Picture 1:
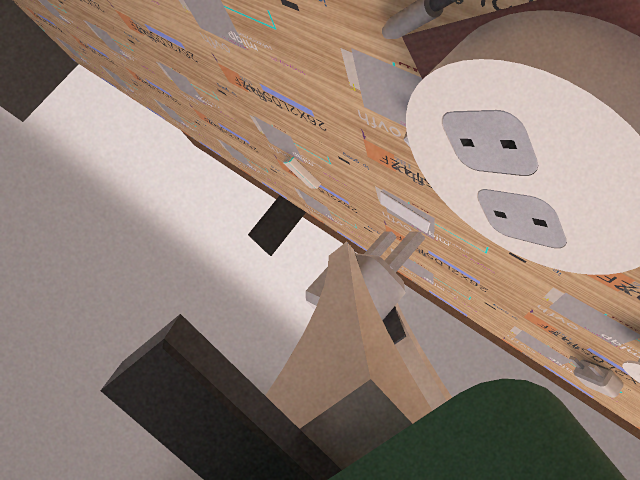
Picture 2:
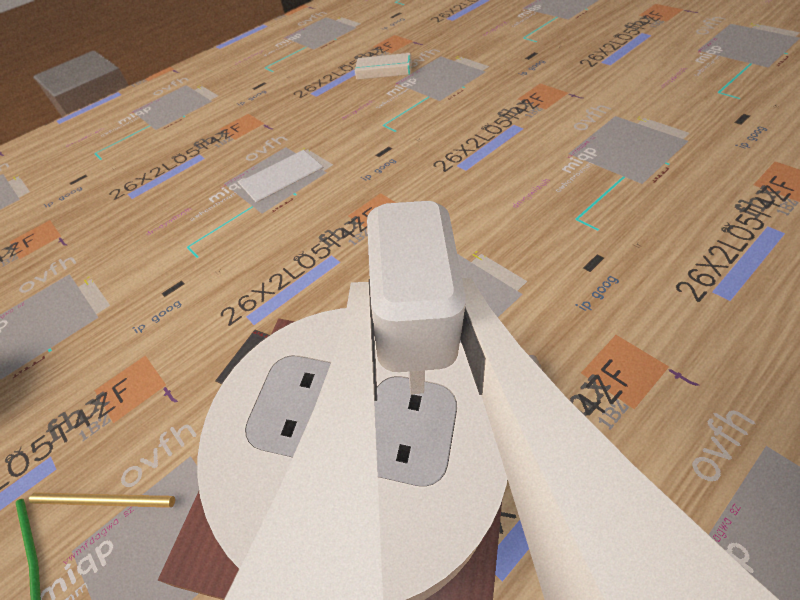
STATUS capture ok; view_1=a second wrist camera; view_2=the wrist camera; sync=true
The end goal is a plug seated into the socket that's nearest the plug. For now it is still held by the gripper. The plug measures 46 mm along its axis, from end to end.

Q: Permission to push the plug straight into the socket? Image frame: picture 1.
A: Not yet. Twist the plug 17° clockwise, as seen from its back end. Then push it straight in.
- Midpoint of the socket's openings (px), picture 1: (486, 143)
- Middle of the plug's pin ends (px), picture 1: (403, 233)
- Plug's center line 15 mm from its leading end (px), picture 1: (380, 260)
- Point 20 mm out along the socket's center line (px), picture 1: (459, 173)
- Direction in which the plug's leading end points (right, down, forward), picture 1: [0.67, -0.71, 0.21]
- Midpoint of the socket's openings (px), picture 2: (409, 427)
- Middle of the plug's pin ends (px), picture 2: (412, 352)
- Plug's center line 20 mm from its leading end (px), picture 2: (412, 314)
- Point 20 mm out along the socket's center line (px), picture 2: (410, 405)
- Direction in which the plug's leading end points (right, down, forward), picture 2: [0.02, 0.61, 0.79]
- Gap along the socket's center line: 57.4 mm
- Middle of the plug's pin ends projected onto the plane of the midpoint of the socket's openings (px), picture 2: (409, 427)
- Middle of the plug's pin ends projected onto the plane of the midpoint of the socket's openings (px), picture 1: (487, 143)
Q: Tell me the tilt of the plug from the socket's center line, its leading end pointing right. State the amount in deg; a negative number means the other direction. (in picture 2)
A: +1
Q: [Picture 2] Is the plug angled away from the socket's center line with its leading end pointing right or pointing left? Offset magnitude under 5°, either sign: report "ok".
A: ok
